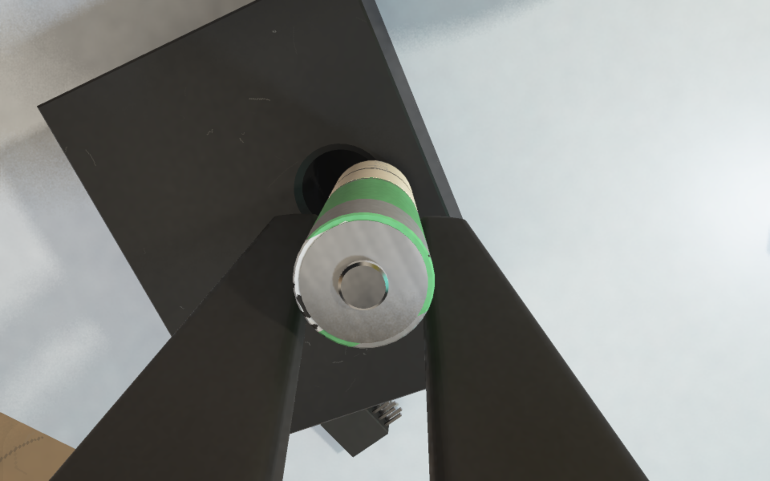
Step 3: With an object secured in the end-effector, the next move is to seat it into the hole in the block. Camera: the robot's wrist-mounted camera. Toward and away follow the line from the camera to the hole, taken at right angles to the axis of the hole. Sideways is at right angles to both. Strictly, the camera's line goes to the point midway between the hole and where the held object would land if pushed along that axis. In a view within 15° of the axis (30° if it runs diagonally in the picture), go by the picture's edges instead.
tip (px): (372, 199)
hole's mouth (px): (341, 191)
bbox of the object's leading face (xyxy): [333, 160, 412, 238]
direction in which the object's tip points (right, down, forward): [0.00, -0.23, 0.97]
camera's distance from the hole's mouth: 11.4 cm
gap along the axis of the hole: 4 mm
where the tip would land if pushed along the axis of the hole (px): (374, 194)
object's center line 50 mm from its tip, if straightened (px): (331, 327)
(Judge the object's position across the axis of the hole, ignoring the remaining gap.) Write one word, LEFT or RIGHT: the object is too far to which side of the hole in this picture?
RIGHT
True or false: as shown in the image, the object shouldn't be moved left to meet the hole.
False
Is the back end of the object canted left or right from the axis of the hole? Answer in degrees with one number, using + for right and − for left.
+1
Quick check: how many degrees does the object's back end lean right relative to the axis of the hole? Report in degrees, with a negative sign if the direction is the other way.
+1
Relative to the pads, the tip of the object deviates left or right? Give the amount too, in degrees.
left, 1 degree
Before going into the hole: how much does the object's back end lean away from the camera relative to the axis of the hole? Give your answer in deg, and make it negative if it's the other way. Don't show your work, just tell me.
-7
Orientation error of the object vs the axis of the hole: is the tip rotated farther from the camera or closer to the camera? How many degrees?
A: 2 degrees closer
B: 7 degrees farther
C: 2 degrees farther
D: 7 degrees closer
B
